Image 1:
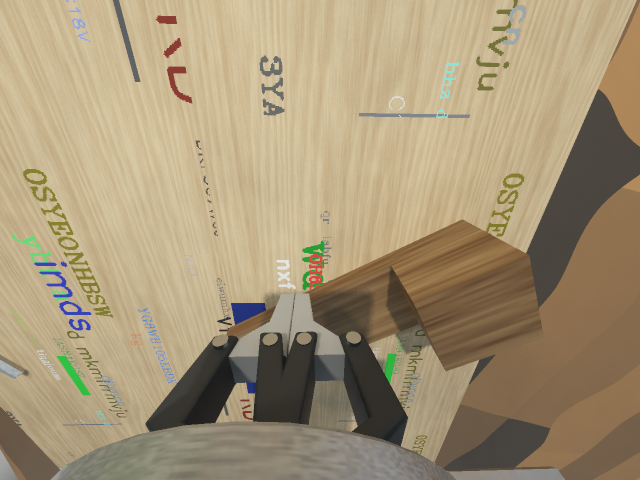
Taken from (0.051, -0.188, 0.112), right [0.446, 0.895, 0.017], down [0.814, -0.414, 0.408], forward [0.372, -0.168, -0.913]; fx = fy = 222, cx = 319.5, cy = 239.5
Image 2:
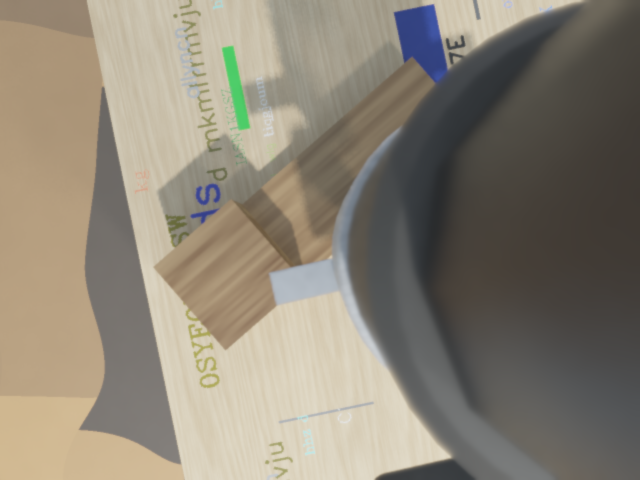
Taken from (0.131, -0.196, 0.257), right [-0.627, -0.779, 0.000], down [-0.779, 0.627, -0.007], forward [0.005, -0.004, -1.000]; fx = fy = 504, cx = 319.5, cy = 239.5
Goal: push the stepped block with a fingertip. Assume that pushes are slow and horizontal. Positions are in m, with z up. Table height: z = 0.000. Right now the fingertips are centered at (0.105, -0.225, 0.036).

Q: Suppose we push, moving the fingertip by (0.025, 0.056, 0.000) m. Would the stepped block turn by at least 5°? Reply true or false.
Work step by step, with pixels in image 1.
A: The push goes from (295, 304) to (439, 297).
In image 1, it goes mostly right.
The center of mass is at (394, 306). Projected to the push's height, it's at (409, 338).
The push's line passes above the center of mass.
Pushing right, above the center of mass, turns it clockwise.
Answer: true

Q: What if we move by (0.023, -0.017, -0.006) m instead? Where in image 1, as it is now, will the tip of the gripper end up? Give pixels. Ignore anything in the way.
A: (289, 342)

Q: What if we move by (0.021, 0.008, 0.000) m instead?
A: (333, 331)

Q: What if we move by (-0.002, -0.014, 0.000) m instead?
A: (265, 312)

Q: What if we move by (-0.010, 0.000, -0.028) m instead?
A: (291, 254)

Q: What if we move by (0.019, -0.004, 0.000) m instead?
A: (307, 337)
